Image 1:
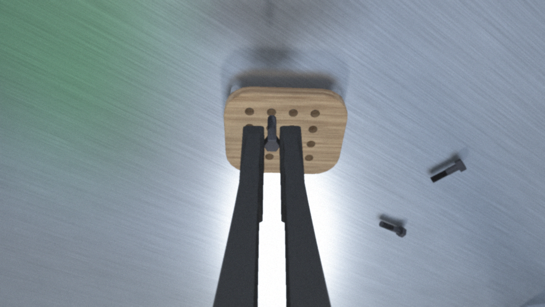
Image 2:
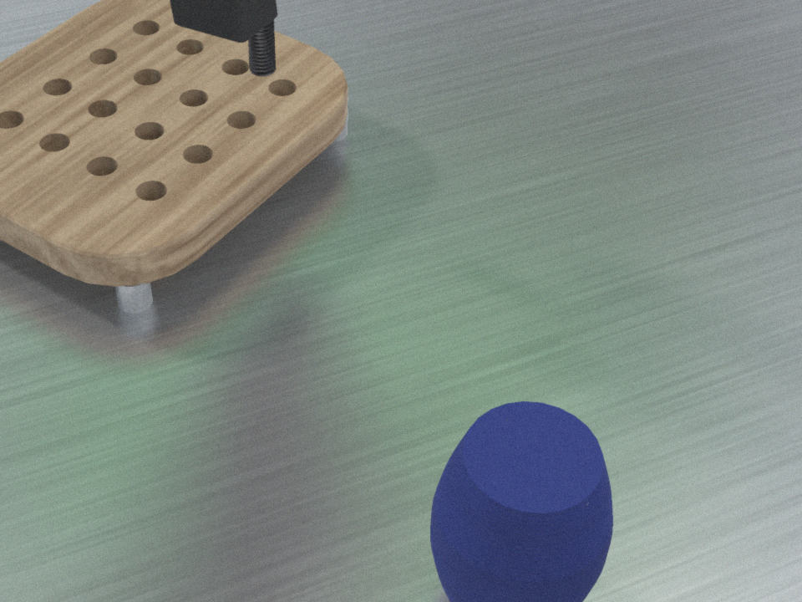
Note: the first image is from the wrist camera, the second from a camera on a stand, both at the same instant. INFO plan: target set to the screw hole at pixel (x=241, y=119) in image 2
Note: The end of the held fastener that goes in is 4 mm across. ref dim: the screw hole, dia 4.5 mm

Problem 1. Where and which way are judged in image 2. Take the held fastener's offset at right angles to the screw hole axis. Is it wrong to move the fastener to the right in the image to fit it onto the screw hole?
Yes
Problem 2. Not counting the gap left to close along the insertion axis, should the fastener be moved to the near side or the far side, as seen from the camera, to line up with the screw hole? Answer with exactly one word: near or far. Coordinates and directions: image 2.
far
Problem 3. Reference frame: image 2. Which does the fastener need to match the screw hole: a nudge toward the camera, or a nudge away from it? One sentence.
It needs a nudge away from the camera.
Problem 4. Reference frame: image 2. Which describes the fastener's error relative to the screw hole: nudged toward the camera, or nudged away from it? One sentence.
It's nudged toward the camera.
